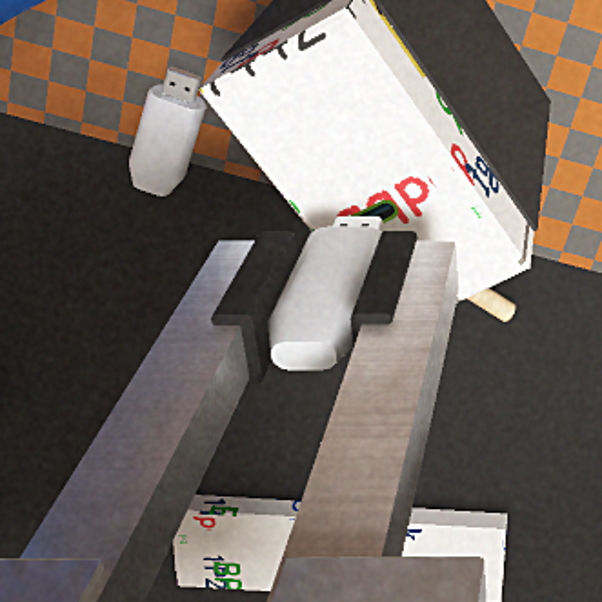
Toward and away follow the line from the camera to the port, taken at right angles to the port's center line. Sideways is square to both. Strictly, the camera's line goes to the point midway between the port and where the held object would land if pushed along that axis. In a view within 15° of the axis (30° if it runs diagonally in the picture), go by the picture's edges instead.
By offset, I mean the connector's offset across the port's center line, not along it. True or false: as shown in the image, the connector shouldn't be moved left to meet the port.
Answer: True
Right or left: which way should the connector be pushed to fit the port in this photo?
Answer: It should be pushed to the right.
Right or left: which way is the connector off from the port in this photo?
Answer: It's off to the left.
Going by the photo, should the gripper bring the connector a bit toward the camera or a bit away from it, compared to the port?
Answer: A bit away from the camera, 0.8 mm.
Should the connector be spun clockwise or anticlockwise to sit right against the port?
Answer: anticlockwise
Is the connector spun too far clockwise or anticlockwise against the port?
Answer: clockwise
